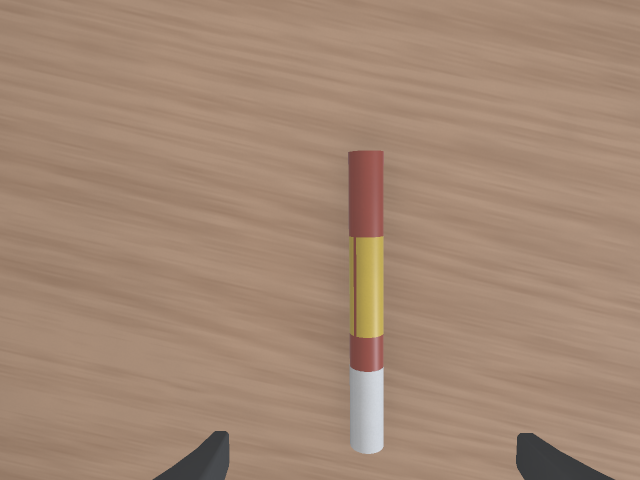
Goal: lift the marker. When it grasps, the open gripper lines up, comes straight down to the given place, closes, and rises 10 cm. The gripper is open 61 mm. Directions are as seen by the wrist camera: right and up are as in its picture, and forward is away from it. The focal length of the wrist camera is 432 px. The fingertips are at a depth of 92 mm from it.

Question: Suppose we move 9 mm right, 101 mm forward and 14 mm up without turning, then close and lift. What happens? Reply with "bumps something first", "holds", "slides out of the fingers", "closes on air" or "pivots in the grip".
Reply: closes on air

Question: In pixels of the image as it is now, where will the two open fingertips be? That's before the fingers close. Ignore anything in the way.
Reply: (296, 306) and (433, 307)

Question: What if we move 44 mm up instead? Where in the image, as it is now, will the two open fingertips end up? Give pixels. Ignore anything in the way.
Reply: (229, 241) and (516, 241)

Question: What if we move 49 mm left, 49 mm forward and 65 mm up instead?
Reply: (110, 176) and (296, 175)

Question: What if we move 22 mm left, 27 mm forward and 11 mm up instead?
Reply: (169, 360) and (390, 360)

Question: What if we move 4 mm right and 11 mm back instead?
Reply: (239, 474) and (565, 476)

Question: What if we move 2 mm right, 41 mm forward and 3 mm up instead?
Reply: (263, 374) and (461, 375)

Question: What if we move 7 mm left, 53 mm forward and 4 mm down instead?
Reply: (242, 383) and (423, 383)
